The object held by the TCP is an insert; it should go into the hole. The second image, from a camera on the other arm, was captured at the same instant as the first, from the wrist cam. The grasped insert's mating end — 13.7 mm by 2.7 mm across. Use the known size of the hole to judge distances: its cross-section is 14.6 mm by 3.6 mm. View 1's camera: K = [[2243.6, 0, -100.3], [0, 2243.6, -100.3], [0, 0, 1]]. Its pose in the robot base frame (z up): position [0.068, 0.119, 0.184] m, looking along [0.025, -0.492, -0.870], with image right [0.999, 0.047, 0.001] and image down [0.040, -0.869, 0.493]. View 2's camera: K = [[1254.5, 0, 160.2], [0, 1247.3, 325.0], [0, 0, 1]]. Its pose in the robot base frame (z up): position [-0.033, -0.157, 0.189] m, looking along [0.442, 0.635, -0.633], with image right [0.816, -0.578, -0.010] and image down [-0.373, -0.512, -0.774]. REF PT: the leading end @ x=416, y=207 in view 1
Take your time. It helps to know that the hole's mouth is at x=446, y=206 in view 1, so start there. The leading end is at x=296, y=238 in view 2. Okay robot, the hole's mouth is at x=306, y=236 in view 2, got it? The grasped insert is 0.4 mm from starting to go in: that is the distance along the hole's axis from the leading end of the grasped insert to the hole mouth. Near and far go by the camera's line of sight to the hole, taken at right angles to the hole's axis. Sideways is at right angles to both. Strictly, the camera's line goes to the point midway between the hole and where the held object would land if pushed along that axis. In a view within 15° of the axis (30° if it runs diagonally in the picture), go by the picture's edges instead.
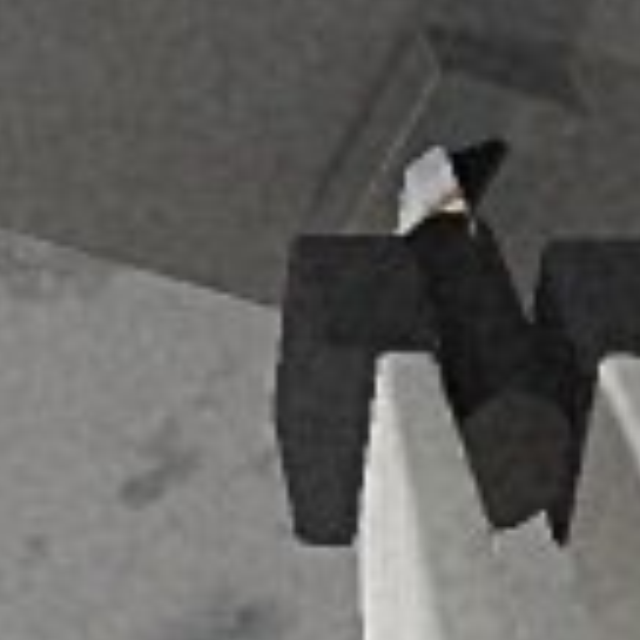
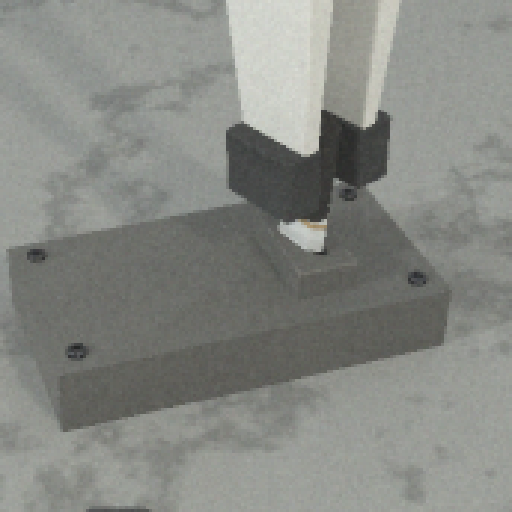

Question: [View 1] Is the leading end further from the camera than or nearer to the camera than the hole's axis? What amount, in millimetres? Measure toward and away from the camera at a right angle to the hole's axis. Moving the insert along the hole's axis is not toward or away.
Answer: Nearer, 1.2 mm
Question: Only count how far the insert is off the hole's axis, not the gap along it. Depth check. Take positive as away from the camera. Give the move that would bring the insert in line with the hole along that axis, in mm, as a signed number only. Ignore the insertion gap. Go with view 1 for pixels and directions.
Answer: +1.2
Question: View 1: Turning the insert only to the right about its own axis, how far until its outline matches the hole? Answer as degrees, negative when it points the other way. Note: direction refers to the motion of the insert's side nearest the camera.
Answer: 20
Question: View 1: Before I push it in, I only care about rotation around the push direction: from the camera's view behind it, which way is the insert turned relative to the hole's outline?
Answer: Counterclockwise
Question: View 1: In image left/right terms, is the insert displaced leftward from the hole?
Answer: Yes
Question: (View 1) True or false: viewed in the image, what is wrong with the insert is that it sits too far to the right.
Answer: False
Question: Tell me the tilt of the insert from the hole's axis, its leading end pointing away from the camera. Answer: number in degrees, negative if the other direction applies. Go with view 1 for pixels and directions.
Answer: -3
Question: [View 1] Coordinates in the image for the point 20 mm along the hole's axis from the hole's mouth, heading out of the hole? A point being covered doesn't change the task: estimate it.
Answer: x=502, y=366
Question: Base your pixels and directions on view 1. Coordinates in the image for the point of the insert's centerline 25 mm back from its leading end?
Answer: x=491, y=422
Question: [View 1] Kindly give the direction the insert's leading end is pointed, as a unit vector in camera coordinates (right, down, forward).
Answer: [-0.03, -0.52, 0.85]
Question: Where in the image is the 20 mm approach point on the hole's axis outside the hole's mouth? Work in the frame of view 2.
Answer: x=312, y=156
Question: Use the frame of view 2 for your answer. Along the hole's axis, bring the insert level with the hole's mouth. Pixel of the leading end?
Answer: x=296, y=240
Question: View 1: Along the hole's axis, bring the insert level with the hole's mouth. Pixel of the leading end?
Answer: x=415, y=204
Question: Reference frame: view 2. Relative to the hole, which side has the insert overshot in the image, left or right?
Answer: Left
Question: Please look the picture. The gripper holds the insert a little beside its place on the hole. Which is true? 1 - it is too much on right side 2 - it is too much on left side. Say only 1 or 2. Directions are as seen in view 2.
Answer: 2
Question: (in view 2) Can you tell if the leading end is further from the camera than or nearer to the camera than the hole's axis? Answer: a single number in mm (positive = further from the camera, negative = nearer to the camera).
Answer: -1.7
